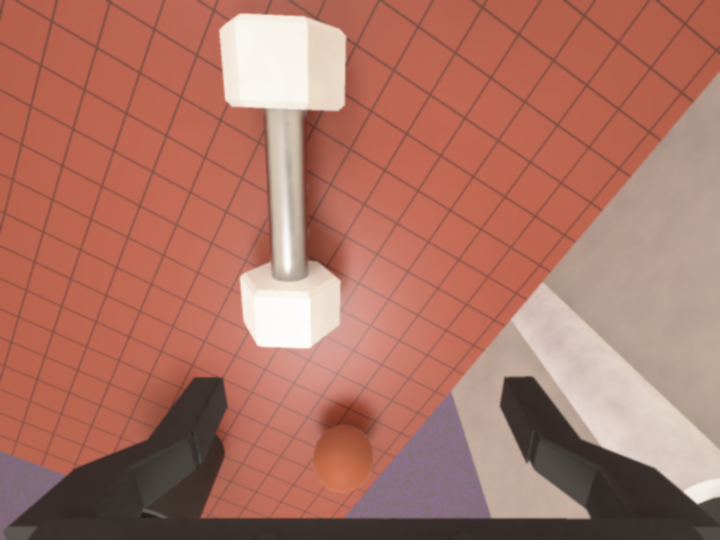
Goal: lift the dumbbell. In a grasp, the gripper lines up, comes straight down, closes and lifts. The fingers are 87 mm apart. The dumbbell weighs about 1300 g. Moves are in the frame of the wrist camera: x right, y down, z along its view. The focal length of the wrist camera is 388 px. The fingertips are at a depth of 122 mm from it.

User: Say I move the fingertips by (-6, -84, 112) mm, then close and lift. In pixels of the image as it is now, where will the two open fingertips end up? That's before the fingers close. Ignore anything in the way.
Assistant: (279, 194) and (423, 193)

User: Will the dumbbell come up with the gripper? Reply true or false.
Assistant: false

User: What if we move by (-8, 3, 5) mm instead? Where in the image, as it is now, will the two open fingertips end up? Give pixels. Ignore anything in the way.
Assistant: (206, 397) and (472, 396)

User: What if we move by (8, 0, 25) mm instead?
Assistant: (268, 372) and (497, 371)
